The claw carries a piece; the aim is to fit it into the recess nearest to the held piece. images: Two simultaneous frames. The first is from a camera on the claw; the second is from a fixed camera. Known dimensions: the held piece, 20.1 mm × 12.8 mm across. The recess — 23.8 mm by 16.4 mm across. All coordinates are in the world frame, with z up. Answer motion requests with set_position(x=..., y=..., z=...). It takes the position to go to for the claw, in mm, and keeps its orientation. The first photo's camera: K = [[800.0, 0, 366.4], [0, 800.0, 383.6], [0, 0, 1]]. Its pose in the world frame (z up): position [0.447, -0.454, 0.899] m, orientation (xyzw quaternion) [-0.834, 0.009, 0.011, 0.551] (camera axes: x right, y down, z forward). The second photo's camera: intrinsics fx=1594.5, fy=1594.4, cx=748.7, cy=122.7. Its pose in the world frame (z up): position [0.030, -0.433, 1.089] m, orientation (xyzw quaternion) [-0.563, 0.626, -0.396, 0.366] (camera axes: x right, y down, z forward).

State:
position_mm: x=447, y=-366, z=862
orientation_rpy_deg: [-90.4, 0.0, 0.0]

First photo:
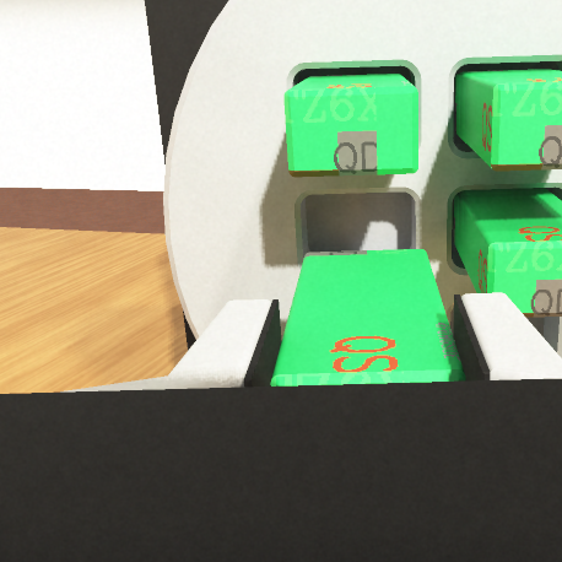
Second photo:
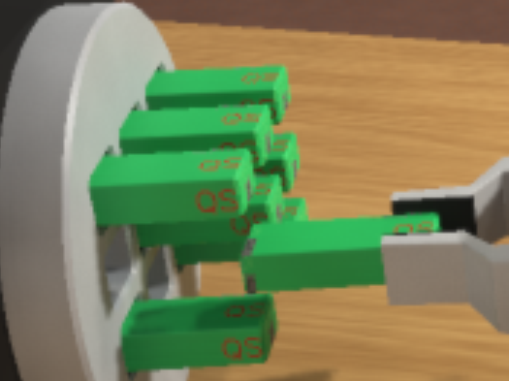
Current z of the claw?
862 mm
